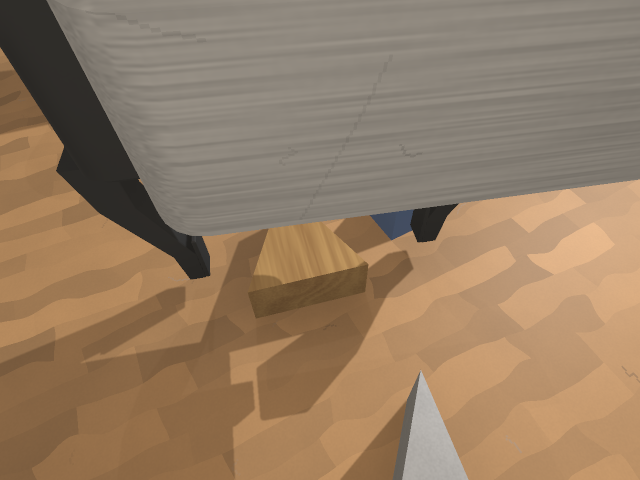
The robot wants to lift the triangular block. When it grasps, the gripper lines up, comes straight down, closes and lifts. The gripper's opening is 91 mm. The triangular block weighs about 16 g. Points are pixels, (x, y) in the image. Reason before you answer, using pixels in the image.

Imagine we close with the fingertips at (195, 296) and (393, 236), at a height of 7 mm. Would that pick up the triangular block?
Way in: clear.
The fingers overlap it by 14 mm from their tips.
Width at the pads: 37 mm
Once gripped, the pads press on it about 25° from head-on.
Weight: about 16 g
Center of mass: (300, 258), 1 mm horizontally from the middle of where it's gripped
The pads can hold that.
Answer: Yes
